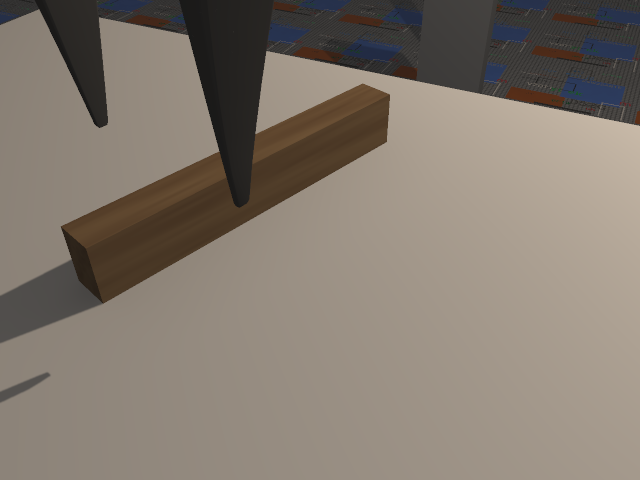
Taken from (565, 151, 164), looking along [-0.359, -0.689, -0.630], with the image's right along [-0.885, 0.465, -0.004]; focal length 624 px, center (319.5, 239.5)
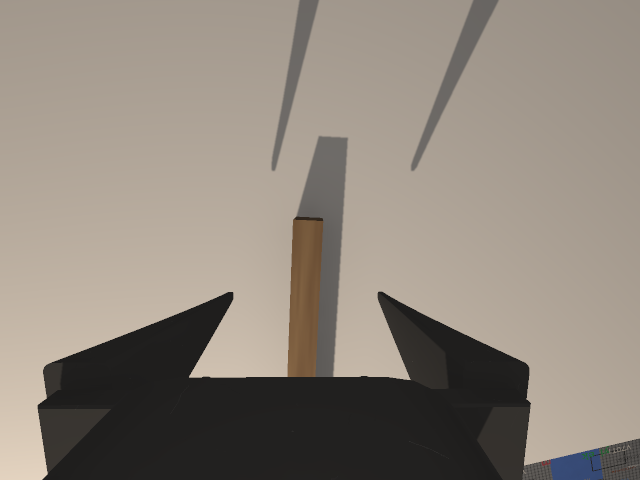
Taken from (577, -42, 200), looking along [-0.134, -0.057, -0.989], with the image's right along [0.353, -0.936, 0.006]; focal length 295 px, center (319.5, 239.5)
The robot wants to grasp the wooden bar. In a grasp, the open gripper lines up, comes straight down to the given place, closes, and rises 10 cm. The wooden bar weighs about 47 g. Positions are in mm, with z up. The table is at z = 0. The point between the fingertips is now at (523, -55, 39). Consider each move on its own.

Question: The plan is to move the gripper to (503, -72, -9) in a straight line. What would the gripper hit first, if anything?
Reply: The table

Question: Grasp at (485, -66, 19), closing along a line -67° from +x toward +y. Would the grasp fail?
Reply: No

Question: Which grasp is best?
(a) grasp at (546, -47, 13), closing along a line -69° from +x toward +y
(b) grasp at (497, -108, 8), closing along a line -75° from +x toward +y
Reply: (a)
